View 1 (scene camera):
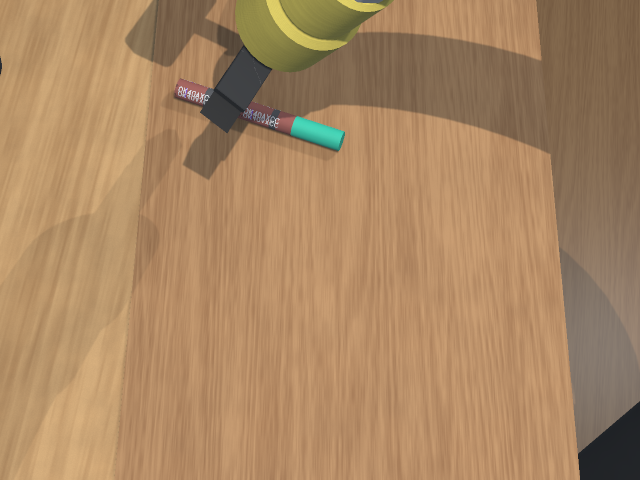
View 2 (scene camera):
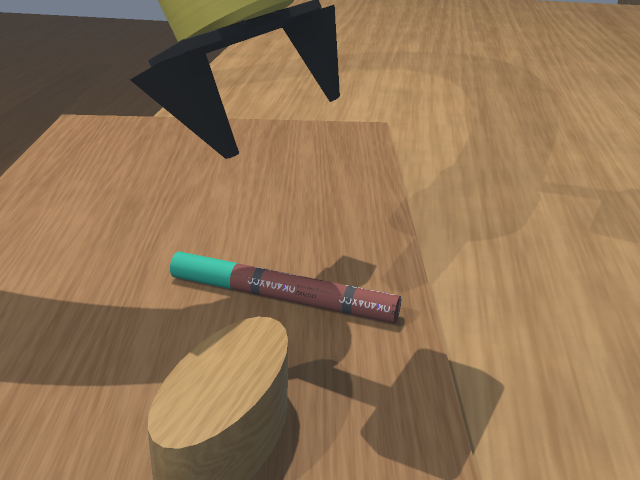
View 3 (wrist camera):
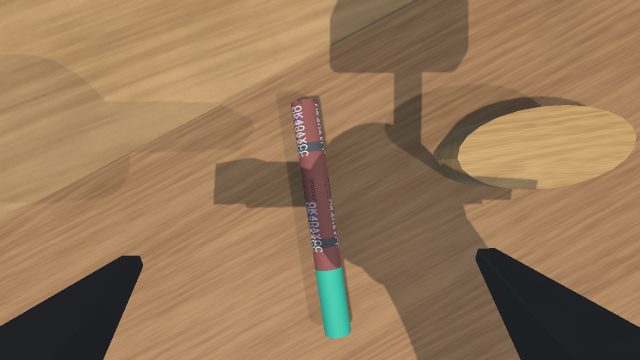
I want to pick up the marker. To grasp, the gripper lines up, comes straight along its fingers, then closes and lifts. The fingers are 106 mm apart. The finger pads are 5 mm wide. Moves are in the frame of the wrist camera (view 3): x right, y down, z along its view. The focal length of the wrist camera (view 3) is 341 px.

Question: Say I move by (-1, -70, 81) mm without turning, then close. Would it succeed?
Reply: No

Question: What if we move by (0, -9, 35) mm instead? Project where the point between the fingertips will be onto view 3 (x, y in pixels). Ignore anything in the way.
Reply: (313, 215)

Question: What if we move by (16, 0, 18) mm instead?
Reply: (355, 245)

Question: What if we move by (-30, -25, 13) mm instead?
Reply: (226, 177)

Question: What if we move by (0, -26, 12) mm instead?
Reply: (312, 173)
